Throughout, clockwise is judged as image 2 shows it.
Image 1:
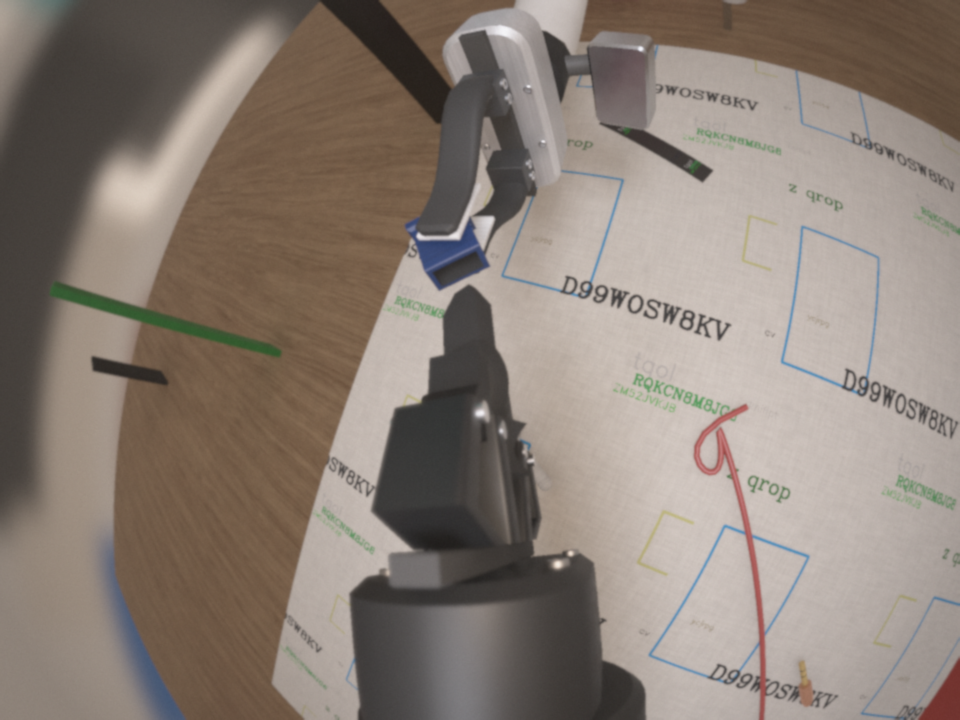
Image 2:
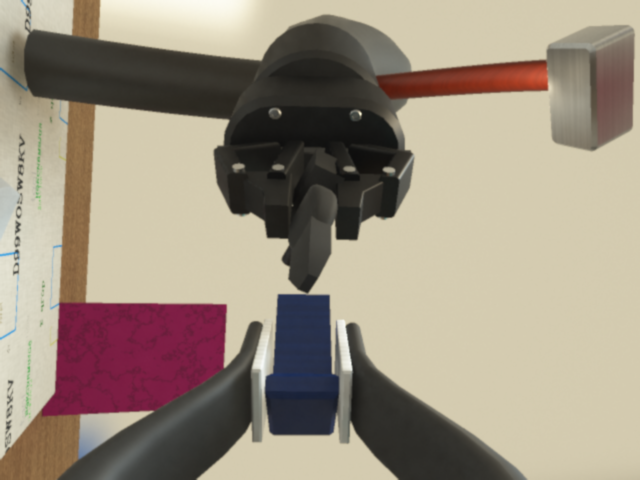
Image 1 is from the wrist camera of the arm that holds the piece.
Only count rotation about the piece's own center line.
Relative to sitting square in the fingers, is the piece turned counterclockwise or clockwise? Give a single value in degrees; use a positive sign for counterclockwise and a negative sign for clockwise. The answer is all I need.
-25.7

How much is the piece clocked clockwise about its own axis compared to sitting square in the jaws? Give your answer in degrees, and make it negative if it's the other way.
25.7
